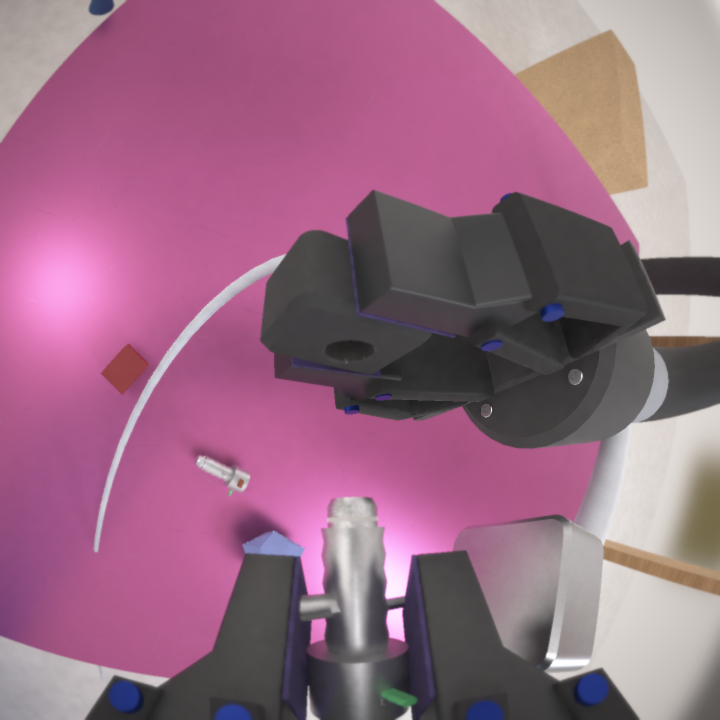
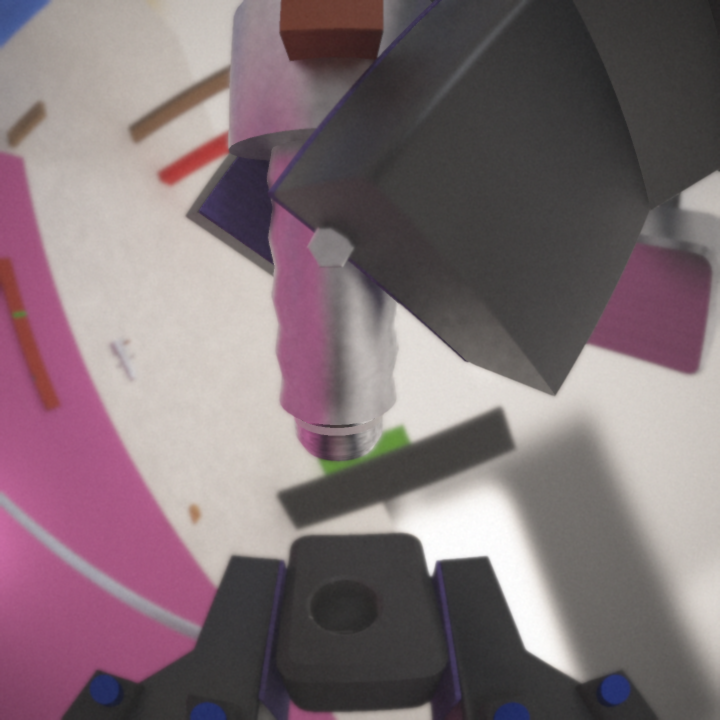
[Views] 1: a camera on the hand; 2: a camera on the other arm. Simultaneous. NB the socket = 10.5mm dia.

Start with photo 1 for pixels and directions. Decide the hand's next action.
It's lined up and straight, so guide it straight in.
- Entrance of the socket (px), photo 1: (349, 352)
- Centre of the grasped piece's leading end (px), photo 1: (351, 498)
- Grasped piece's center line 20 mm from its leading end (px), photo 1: (355, 605)
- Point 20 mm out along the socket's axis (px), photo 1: (351, 448)
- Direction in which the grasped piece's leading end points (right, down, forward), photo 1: [-0.04, -0.91, 0.41]
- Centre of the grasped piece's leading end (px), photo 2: (339, 440)
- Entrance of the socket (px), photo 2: (344, 604)
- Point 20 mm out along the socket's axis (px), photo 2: (340, 509)
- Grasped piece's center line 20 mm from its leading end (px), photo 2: (335, 243)
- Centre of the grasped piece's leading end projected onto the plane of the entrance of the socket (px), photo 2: (346, 603)
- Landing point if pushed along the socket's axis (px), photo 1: (349, 352)
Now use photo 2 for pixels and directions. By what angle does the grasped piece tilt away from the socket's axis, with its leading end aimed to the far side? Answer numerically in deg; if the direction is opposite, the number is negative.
+1
